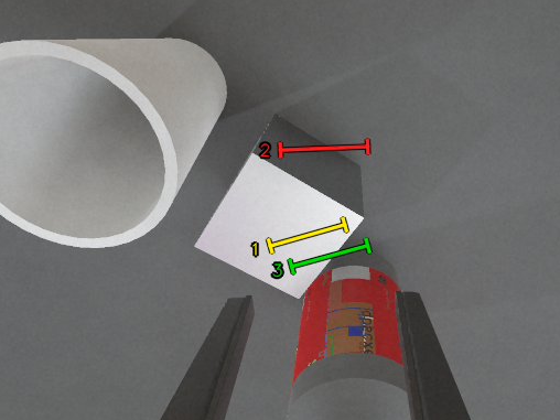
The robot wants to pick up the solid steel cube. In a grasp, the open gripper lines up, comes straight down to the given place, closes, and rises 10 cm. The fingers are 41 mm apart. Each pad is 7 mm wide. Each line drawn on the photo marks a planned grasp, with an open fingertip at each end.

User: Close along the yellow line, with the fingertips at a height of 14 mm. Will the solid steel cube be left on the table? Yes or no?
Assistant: Yes
